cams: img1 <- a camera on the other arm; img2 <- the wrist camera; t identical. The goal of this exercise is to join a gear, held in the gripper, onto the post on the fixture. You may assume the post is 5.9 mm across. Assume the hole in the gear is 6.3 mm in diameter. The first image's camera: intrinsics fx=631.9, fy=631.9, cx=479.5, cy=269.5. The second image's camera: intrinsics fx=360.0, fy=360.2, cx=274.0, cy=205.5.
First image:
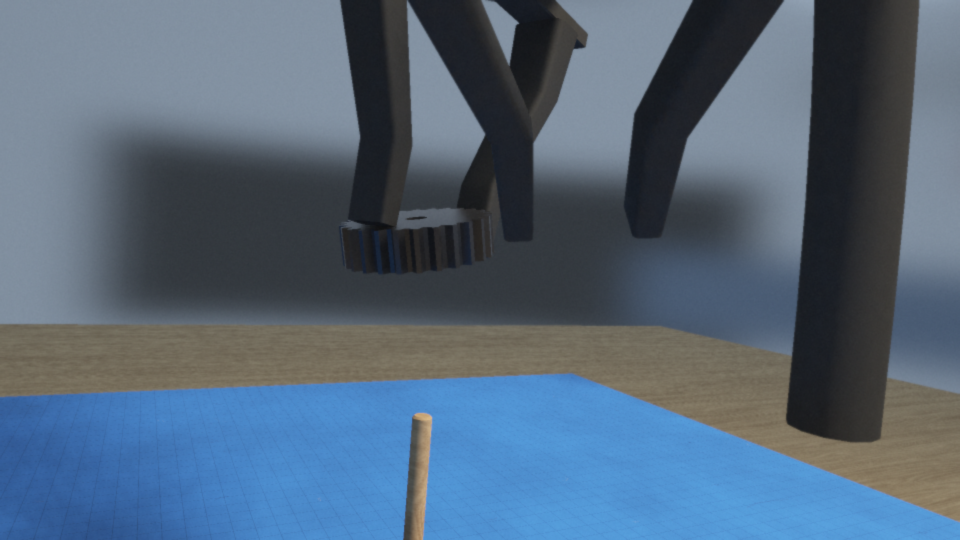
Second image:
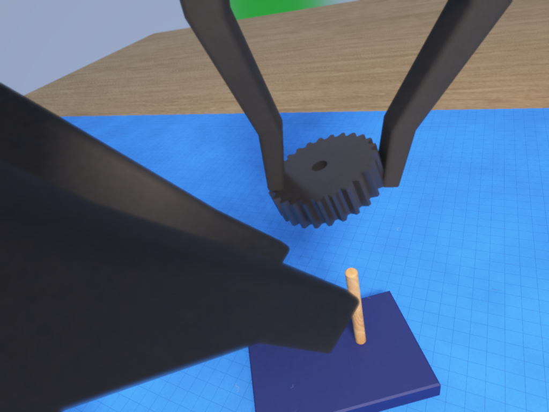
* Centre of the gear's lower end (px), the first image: [419, 257]
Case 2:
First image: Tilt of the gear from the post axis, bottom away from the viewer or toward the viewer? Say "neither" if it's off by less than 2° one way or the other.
Away
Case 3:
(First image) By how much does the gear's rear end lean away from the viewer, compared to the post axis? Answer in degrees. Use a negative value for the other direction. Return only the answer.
-9
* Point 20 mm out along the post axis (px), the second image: [346, 240]
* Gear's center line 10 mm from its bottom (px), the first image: [416, 223]
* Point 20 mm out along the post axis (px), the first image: [427, 348]
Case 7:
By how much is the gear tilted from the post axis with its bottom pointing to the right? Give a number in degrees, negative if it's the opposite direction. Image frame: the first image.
+9
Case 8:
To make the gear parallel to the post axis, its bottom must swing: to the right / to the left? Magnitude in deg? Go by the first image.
Left, 9°
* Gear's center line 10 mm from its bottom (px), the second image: [320, 169]
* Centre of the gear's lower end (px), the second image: [329, 189]
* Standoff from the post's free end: 0.047 m
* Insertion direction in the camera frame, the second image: [0.22, 0.78, 0.59]
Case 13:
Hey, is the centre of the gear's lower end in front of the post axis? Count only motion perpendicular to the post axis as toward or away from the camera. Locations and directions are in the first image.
Yes
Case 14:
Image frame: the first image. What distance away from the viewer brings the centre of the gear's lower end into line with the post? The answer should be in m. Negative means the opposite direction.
+0.001
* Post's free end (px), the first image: [422, 415]
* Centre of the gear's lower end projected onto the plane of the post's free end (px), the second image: [342, 268]
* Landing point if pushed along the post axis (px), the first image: [407, 415]
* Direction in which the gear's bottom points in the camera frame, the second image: [0.42, 0.73, 0.53]
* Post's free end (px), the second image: [351, 271]
